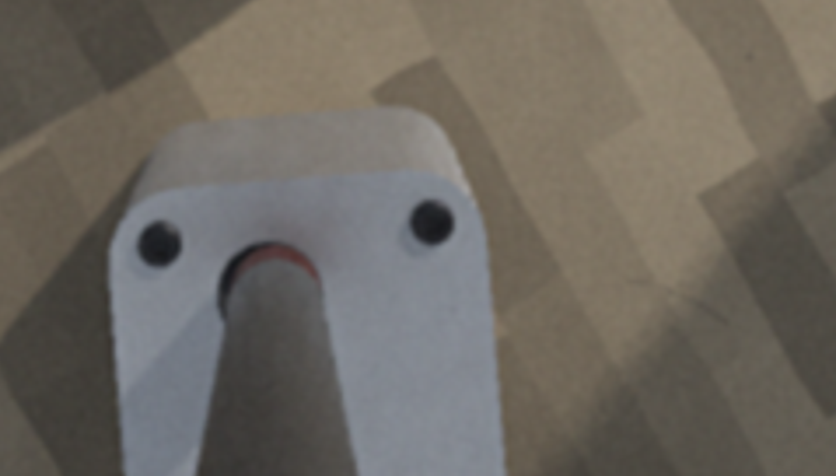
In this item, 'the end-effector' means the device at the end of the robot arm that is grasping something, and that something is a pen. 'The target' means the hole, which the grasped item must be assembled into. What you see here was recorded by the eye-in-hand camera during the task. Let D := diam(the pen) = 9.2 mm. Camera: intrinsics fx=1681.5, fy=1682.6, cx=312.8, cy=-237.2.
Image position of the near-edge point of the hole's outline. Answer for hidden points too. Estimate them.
(272, 241)
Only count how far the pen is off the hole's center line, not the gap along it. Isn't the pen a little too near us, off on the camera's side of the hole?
Yes
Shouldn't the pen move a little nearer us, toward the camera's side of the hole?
No
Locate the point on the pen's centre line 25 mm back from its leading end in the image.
(276, 327)
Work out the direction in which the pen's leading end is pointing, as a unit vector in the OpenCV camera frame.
[-0.02, 0.18, 0.98]
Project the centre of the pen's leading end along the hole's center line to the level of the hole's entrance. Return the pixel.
(276, 288)
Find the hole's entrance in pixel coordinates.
(269, 295)
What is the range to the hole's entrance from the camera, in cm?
18.4 cm
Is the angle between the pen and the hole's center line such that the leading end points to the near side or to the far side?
Far side
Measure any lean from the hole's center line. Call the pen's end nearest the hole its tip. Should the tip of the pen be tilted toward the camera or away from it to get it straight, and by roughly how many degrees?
Toward the camera, 9°
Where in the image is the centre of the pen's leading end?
(276, 290)
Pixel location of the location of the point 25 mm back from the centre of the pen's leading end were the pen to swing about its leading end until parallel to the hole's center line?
(271, 374)
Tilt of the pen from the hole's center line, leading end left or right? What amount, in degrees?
0 deg
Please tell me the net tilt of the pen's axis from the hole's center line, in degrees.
9
